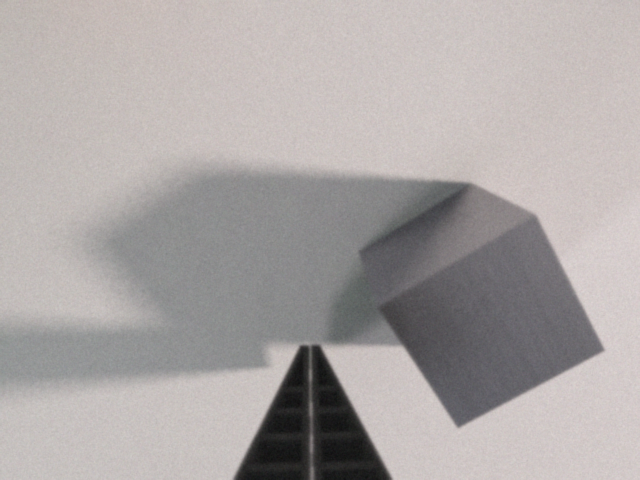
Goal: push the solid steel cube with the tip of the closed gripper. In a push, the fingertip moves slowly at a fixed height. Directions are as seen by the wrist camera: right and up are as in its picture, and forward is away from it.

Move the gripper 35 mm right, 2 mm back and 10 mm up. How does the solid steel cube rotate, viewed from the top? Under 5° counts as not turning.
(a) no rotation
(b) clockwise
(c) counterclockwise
c
